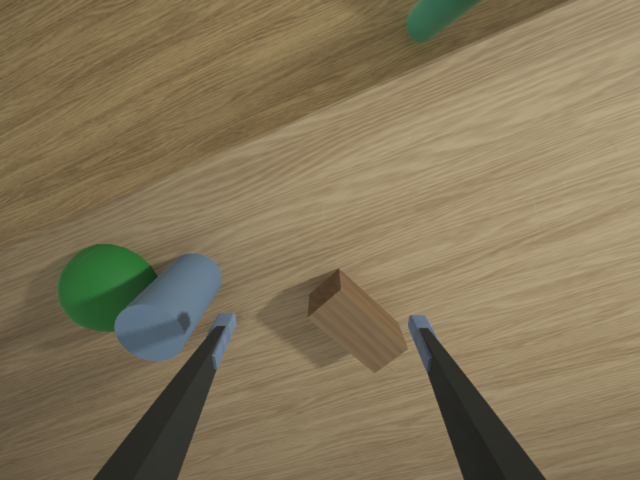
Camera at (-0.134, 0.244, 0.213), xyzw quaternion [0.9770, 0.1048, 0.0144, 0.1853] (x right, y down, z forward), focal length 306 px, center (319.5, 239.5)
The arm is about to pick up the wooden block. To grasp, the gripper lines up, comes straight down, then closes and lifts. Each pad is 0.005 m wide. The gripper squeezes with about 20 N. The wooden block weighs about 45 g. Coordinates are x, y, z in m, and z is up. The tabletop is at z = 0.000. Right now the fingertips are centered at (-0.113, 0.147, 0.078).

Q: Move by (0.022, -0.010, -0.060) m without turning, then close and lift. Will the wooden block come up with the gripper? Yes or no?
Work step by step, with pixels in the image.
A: Open fingertips: (286, 285) and (411, 287)
Their height above the table: 0.018 m
Way in: clear.
The fingers overlap it by 0.013 m from their tips.
They meet a corner or a slope.
That's too steep for friction to hold.
Answer: No

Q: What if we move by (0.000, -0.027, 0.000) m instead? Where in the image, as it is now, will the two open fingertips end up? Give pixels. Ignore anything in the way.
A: (230, 358) and (393, 360)

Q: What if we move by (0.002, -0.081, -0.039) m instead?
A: (240, 376) and (362, 377)

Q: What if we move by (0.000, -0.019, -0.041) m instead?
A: (248, 305) and (383, 307)

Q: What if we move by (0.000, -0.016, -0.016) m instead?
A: (239, 325) and (392, 327)

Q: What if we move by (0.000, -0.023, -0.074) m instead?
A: (257, 286) and (374, 287)

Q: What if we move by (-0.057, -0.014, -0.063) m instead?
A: (178, 268) and (303, 269)

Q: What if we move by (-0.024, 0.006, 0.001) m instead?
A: (190, 301) and (367, 303)
